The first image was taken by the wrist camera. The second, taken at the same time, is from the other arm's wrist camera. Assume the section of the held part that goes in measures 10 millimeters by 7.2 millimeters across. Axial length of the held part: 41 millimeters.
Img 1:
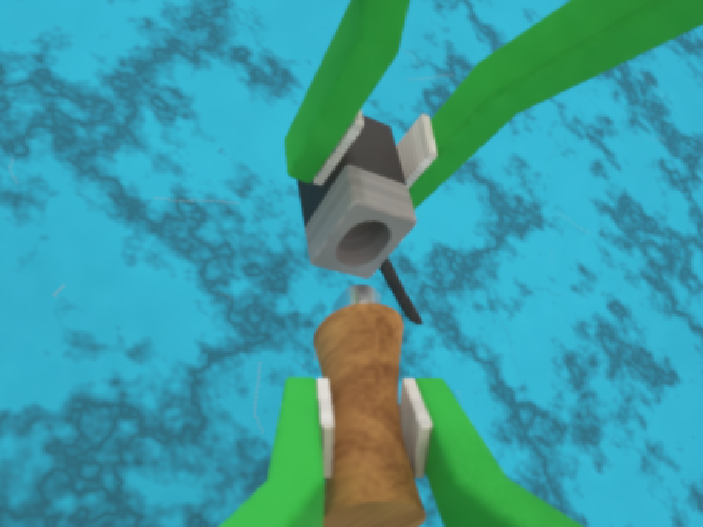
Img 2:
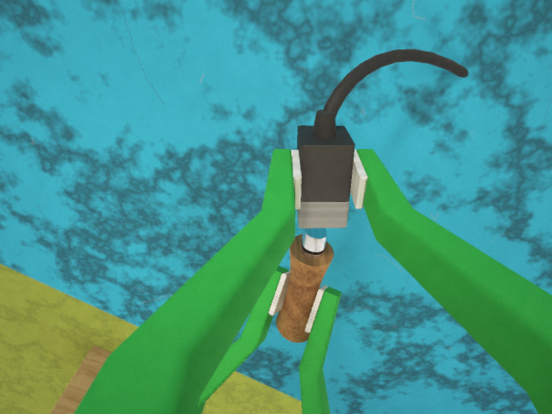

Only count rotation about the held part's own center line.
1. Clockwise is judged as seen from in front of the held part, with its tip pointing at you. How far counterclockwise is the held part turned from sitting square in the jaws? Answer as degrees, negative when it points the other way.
26
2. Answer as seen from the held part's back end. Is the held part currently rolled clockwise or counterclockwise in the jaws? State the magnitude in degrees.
Clockwise, 26°
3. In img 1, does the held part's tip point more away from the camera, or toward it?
Away
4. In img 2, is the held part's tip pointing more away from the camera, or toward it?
Toward
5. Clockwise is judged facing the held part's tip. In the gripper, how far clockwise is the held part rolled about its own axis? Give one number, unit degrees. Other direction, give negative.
-26
